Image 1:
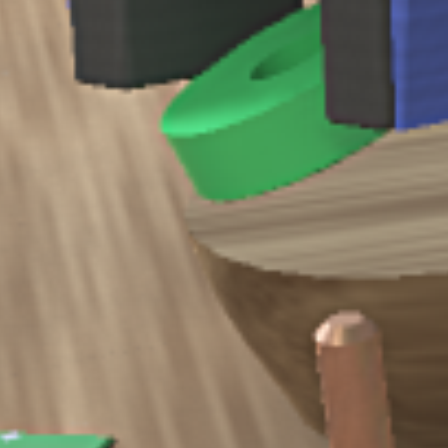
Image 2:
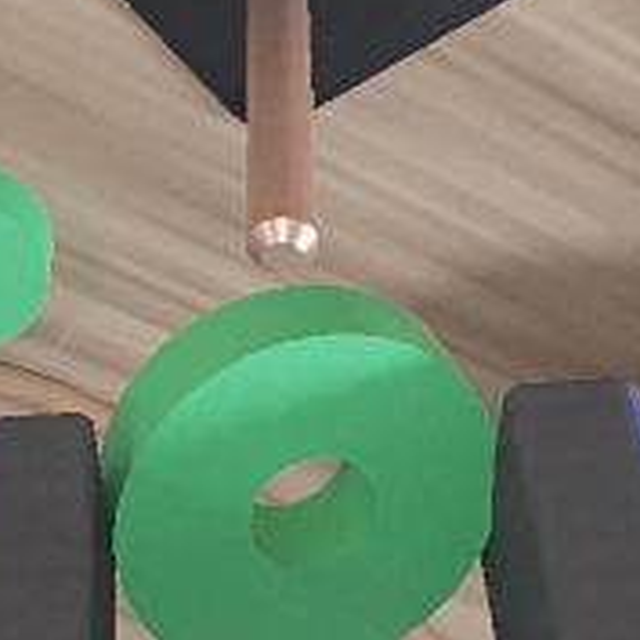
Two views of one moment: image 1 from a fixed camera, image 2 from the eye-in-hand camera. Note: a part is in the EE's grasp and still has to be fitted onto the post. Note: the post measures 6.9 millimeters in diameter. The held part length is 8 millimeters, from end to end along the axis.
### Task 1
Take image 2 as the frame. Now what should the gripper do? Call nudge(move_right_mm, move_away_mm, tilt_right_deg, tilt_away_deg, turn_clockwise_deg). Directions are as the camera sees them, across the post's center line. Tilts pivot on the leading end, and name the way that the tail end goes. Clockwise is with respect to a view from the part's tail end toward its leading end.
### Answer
nudge(0.0, -1.4, -15, 15, 0)
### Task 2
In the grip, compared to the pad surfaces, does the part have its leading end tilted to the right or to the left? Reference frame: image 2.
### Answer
left
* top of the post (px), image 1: [344, 319]
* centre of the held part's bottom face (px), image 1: [329, 121]
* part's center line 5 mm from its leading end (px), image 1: [306, 79]
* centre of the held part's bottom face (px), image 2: [286, 453]
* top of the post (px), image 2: [282, 257]
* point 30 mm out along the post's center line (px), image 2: [287, 528]
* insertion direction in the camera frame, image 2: [0.00, -0.55, 0.83]
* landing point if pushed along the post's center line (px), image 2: [282, 267]
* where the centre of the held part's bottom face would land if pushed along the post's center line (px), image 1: [354, 315]
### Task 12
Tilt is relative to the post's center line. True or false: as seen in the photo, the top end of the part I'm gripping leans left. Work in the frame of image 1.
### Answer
True
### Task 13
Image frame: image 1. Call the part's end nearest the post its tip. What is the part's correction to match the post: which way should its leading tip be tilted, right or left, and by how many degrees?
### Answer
Left, 21 degrees
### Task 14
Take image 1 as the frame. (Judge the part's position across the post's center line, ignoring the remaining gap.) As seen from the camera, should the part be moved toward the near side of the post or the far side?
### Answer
near
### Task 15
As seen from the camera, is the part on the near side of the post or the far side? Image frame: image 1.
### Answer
far
